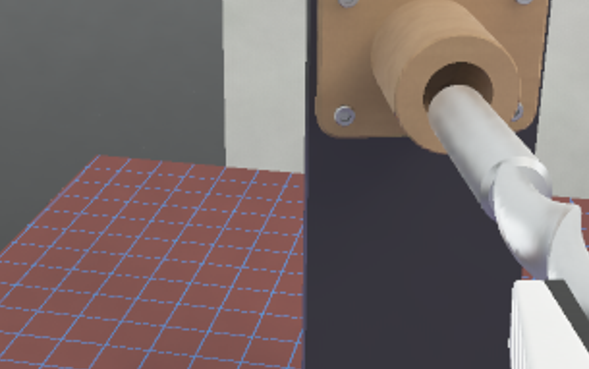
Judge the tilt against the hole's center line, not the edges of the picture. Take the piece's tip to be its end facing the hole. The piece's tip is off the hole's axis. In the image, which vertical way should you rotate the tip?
Up
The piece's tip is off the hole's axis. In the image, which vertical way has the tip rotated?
Down
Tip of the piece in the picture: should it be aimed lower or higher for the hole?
higher
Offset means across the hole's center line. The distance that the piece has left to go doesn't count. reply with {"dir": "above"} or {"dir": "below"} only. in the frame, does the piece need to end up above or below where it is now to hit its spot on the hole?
{"dir": "below"}
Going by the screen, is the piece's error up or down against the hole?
The error is up on the screen.
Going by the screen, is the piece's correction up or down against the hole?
The correction is down on the screen.
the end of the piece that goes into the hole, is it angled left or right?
right
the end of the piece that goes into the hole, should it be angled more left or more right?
left
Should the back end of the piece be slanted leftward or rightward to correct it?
It should be slanted rightward.
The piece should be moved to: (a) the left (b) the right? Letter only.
b
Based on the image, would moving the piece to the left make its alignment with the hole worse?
Yes
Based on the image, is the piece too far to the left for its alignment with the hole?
Yes
